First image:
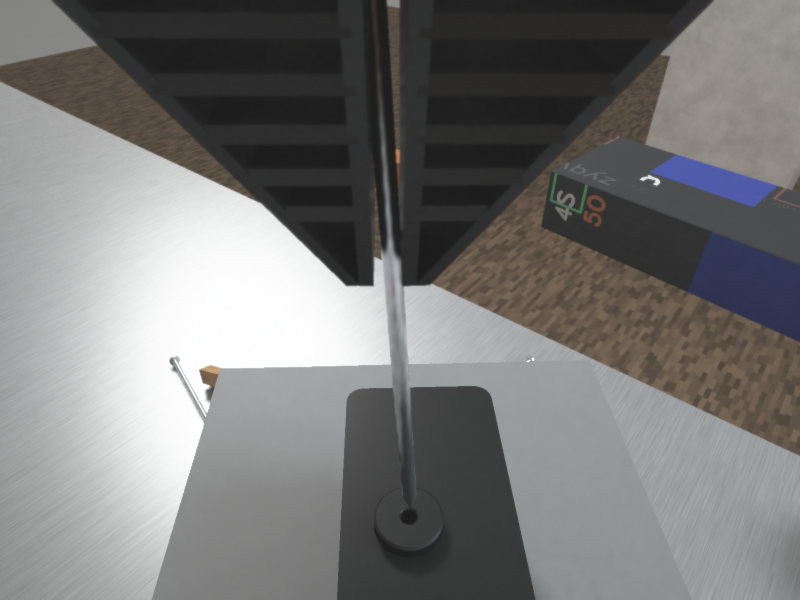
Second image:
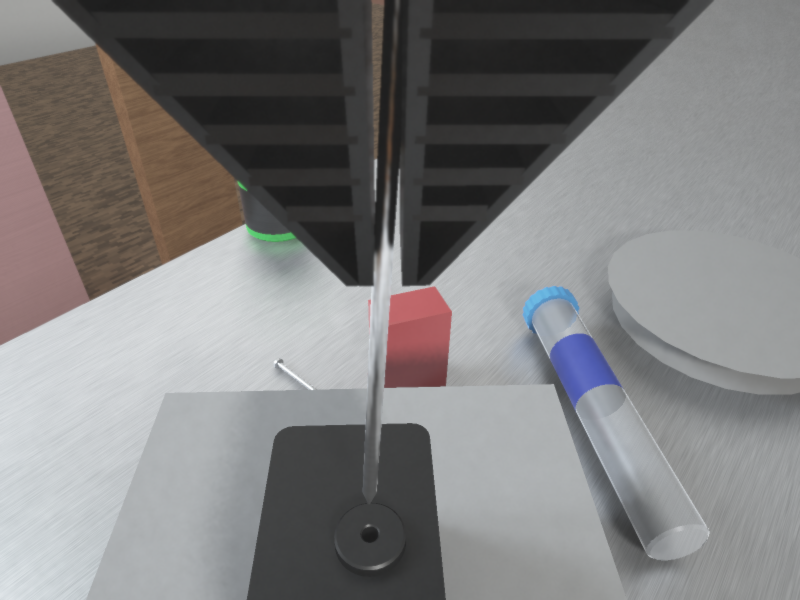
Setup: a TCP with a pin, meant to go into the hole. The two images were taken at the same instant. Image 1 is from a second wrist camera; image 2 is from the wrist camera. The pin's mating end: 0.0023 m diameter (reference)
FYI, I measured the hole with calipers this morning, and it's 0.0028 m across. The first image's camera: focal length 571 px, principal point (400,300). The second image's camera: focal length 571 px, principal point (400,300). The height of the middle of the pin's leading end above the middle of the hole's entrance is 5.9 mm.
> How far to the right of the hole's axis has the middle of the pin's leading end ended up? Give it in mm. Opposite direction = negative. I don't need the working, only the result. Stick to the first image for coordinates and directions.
0

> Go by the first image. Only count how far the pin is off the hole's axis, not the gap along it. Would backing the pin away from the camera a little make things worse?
No

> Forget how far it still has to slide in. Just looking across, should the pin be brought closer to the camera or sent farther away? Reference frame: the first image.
farther away

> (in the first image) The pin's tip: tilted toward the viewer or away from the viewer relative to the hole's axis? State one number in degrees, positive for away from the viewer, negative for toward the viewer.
0

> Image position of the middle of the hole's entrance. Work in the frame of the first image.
(408,516)

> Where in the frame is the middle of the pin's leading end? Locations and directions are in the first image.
(410,506)

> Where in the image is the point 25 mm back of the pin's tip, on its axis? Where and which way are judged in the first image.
(402,404)

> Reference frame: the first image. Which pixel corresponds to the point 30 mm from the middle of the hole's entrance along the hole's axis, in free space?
(412,397)

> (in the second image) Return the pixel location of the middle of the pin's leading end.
(368,503)

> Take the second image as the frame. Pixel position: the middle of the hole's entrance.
(370,533)

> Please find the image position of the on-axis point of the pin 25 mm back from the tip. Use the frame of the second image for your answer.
(374,399)

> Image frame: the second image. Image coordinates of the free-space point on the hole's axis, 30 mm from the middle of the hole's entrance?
(364,414)

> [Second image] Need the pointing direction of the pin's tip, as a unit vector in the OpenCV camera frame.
[-0.07, 0.79, 0.61]

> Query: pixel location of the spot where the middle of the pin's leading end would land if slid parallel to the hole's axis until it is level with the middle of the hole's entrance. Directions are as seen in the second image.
(369,523)

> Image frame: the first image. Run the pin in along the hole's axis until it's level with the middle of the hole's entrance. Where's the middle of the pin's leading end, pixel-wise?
(409,526)
